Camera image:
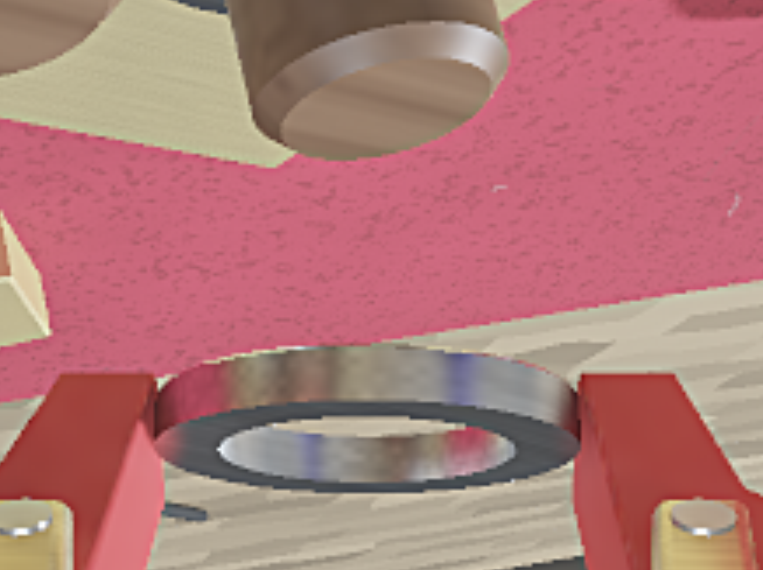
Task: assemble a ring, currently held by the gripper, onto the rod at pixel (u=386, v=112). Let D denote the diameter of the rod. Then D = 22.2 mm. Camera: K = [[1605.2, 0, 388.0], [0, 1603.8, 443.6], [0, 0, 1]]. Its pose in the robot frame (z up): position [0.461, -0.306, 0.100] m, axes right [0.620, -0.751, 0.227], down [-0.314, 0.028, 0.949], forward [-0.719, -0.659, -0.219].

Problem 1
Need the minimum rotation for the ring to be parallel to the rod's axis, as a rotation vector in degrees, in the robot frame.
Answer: [10, 8, 0]
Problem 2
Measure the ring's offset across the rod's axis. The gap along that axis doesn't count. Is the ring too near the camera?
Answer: No
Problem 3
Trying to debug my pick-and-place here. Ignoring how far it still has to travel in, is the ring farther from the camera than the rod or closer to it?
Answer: Farther
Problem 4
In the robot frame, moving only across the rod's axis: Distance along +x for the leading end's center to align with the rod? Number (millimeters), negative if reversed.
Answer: 16.3
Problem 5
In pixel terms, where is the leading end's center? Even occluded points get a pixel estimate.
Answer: (367, 402)
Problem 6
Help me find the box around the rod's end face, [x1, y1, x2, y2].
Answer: [281, 57, 491, 160]
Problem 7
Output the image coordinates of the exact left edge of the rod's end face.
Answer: (281, 138)
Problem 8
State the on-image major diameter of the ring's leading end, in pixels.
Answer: 424
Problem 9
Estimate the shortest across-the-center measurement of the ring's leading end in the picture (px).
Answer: 106
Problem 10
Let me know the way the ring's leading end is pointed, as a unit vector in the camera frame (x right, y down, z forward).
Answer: [0.00, -0.97, 0.22]
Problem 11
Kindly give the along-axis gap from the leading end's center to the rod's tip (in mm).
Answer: 20.1
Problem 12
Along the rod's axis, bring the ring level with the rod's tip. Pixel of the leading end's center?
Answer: (319, 199)
